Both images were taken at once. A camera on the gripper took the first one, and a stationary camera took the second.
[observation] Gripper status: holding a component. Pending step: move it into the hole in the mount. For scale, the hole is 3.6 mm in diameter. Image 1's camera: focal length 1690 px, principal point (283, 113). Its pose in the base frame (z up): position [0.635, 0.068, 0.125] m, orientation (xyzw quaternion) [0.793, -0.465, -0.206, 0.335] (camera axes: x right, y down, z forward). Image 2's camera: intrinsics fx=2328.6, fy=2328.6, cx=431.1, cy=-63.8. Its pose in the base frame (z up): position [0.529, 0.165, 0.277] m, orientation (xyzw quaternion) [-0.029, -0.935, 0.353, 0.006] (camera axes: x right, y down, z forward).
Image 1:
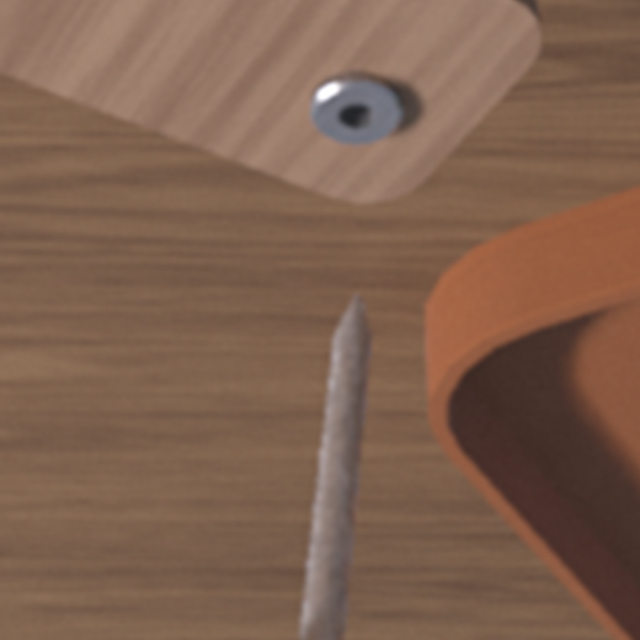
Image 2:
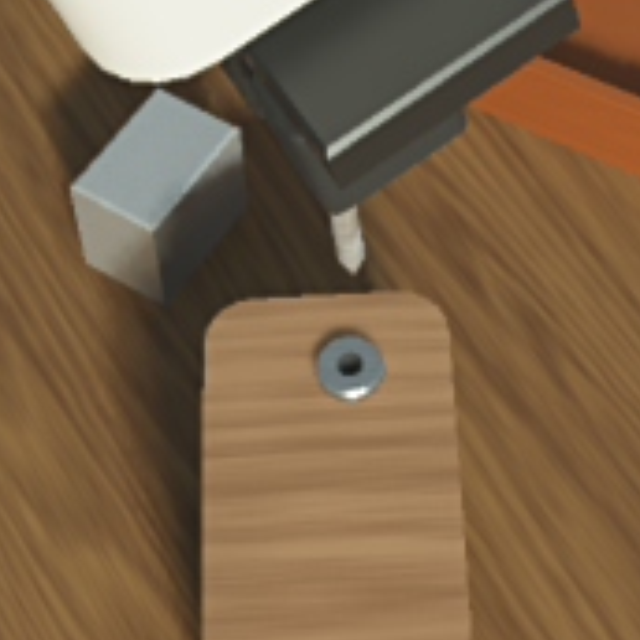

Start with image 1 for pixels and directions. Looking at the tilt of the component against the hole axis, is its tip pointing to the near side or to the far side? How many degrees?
6.3 degrees to the far side
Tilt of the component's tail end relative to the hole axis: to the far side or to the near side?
Near side
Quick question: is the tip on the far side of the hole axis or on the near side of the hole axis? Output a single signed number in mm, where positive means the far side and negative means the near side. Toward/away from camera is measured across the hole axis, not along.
+1
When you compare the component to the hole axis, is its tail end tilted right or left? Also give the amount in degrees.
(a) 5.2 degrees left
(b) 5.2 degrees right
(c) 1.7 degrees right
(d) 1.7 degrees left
a
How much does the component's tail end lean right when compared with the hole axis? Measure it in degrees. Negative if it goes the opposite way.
-5.2
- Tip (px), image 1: (358, 296)
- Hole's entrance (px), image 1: (356, 116)
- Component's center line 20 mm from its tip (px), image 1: (339, 475)
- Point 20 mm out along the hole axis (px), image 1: (359, 277)
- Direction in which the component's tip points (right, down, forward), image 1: [0.11, -0.64, 0.76]
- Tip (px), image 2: (353, 271)
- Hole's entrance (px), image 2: (349, 364)
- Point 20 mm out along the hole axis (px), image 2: (344, 280)
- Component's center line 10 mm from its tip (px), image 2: (347, 235)
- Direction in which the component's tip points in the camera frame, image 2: [0.05, 0.55, 0.83]
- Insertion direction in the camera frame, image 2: [0.01, 0.66, 0.75]
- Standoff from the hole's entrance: 21 mm
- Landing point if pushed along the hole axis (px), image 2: (359, 360)
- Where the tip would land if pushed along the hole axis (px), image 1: (354, 125)
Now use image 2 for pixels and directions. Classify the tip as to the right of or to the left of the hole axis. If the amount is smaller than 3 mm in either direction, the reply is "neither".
neither
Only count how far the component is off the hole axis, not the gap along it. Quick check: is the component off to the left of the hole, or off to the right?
It's off to the right.
